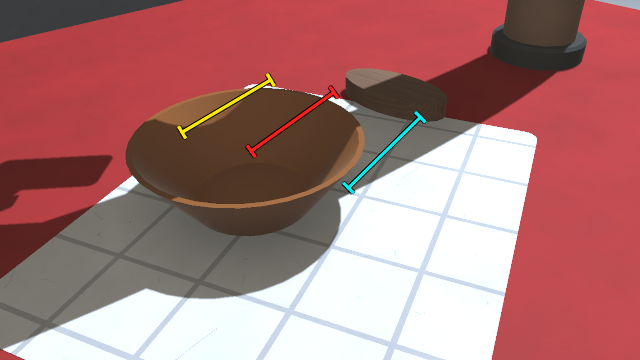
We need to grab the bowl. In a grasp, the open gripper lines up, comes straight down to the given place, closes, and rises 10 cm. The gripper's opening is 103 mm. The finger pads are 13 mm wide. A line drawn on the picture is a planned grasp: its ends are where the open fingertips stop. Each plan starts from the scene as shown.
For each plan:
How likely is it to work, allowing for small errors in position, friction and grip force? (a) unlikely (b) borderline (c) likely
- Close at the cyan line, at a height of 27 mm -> a
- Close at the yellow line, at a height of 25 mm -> a
